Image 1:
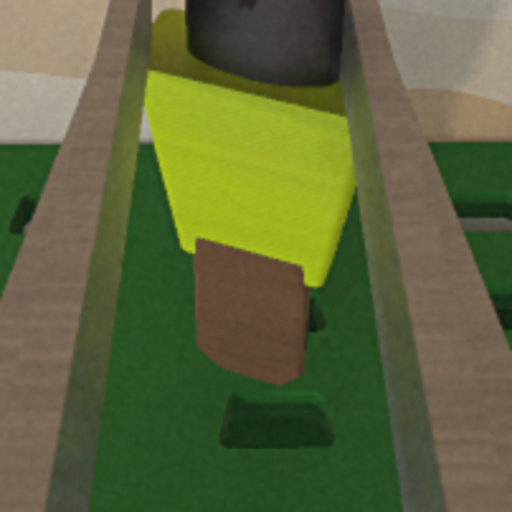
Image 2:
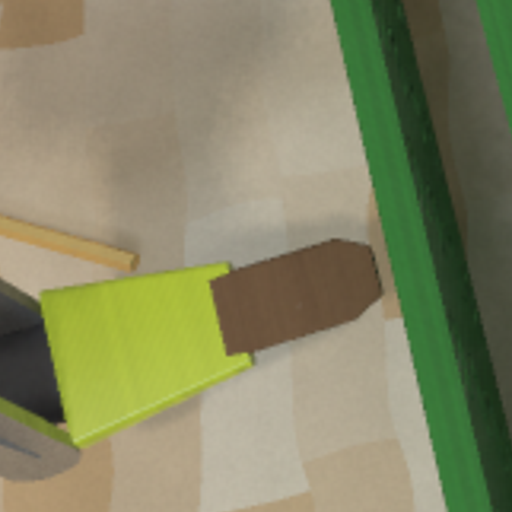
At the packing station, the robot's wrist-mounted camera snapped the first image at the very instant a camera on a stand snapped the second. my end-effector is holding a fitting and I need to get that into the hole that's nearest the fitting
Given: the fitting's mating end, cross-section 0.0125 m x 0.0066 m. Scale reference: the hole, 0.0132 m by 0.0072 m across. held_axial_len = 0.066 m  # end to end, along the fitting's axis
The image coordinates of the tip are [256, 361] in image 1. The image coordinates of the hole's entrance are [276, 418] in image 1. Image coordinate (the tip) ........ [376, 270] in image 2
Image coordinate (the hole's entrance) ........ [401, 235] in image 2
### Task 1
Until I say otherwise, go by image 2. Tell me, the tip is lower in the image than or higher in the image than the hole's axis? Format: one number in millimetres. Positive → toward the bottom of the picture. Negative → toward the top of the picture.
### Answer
3.8

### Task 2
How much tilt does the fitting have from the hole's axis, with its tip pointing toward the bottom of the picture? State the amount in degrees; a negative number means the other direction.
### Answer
0

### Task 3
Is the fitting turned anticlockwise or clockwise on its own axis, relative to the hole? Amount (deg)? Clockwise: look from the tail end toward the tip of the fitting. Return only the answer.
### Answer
clockwise, 19 degrees

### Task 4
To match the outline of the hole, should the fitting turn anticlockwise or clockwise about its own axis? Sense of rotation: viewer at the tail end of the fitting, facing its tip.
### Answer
anticlockwise

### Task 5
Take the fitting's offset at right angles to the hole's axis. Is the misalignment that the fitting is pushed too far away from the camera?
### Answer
Yes

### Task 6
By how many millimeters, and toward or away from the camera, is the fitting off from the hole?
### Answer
2.7 mm away from the camera.
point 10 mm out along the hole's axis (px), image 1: [277, 366]
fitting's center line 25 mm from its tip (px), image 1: [258, 215]
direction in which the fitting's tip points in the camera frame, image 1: [0.00, 0.81, 0.59]
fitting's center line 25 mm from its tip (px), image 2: [208, 323]
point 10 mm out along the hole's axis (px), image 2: [334, 257]
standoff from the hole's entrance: 5.0 mm
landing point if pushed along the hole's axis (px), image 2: [409, 260]
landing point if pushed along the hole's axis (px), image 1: [255, 387]

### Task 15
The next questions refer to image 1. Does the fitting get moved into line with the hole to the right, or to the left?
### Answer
right

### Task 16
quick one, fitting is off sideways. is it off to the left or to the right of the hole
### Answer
to the left
